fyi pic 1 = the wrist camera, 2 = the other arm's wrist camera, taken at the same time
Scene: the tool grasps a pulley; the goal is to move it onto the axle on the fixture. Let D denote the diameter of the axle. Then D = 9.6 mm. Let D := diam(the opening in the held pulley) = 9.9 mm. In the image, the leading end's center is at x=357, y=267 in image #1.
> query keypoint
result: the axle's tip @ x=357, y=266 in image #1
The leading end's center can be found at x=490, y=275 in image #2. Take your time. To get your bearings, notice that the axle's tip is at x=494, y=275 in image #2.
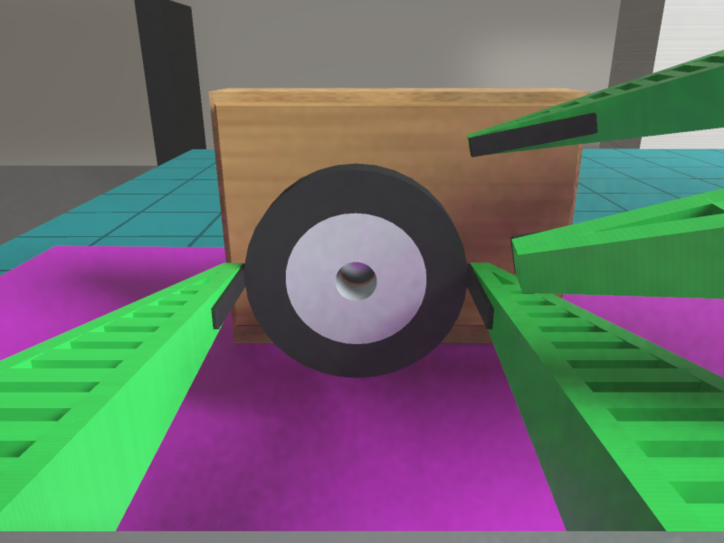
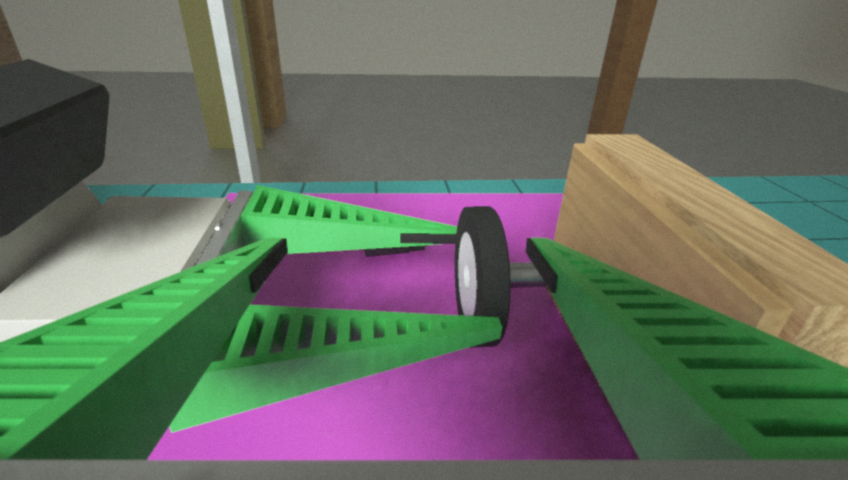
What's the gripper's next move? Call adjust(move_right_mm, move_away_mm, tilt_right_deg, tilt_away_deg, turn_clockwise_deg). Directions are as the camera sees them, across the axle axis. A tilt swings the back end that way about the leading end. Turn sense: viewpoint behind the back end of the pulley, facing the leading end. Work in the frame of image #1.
adjust(0.0, 0.1, 0, 0, 0)

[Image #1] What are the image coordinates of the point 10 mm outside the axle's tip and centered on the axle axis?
x=356, y=280

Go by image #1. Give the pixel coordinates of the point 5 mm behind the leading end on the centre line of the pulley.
x=356, y=275

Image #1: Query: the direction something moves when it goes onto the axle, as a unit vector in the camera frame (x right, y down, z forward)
[0.00, -0.36, 0.93]

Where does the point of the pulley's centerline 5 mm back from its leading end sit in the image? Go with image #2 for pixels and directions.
x=477, y=276

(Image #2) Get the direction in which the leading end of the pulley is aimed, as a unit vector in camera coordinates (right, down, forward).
[1.00, -0.02, 0.10]

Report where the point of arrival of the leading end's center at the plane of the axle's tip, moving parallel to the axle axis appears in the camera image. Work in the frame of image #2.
x=494, y=275

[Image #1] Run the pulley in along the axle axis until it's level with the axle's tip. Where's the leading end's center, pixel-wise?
x=357, y=265
